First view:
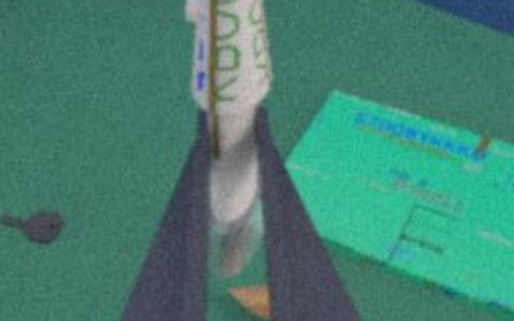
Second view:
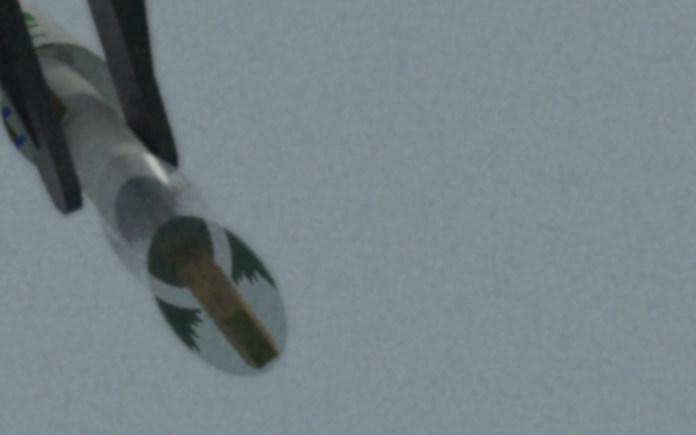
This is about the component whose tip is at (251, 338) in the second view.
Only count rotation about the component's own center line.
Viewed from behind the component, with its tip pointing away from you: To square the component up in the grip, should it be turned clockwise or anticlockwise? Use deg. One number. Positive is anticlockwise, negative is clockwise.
18.6
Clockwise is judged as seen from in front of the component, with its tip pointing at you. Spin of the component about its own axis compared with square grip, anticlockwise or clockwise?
Anticlockwise
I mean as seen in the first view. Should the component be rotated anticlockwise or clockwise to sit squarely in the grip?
Anticlockwise
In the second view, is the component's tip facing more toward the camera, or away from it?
Toward
